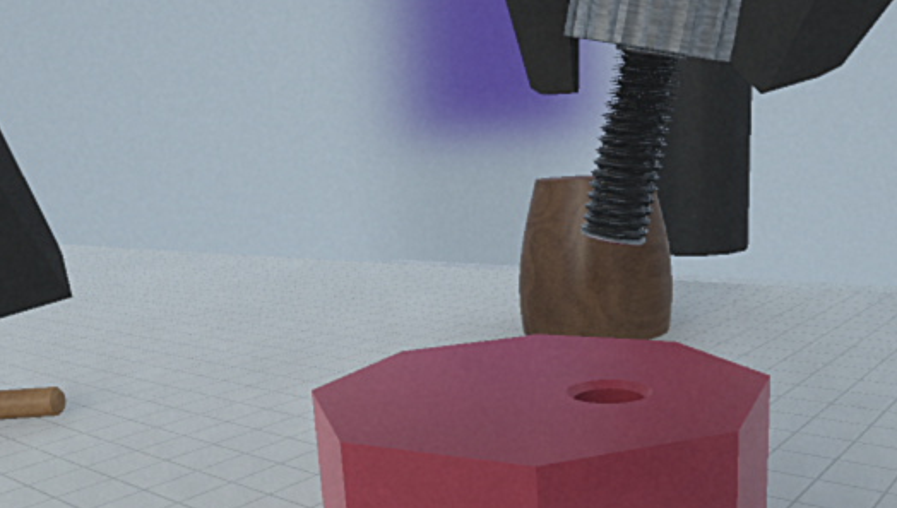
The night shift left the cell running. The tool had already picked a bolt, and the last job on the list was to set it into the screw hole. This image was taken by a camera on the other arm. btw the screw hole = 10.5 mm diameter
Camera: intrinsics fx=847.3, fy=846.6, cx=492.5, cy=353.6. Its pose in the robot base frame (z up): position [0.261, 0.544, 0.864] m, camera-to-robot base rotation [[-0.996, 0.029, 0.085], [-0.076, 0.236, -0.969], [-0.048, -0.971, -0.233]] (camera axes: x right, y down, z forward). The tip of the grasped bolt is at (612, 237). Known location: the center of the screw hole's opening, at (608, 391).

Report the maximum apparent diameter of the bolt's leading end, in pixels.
66 px
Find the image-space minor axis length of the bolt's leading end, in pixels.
13 px
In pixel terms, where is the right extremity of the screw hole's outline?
(644, 390)
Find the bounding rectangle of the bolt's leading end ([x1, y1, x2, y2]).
[580, 228, 644, 246]
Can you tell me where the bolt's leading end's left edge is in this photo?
(580, 231)
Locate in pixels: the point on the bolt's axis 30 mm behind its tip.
(656, 20)
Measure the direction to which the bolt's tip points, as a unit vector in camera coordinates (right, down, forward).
[-0.15, 0.93, 0.35]
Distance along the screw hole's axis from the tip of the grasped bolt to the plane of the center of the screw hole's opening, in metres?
0.022 m
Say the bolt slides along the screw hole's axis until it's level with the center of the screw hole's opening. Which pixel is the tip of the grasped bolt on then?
(614, 383)
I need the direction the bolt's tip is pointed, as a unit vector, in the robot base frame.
[0.20, -0.11, -0.97]
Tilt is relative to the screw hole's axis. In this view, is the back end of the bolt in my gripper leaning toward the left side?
No
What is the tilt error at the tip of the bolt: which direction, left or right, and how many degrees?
Left, 12.1°
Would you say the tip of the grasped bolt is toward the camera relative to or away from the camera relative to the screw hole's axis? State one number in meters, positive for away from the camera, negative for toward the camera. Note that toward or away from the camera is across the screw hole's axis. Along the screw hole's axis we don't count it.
+0.004
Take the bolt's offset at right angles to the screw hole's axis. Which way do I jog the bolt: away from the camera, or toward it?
toward
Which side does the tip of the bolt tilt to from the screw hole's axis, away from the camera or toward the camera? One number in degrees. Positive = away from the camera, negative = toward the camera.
+5.7
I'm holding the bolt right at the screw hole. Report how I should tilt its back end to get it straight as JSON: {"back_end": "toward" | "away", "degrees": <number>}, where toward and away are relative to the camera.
{"back_end": "away", "degrees": 5.7}
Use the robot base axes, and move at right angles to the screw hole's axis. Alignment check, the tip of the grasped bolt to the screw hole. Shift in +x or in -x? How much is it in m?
+x, 0.001 m
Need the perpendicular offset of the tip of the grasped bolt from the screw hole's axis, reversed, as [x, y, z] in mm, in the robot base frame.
[1.2, 4.1, 0.0]
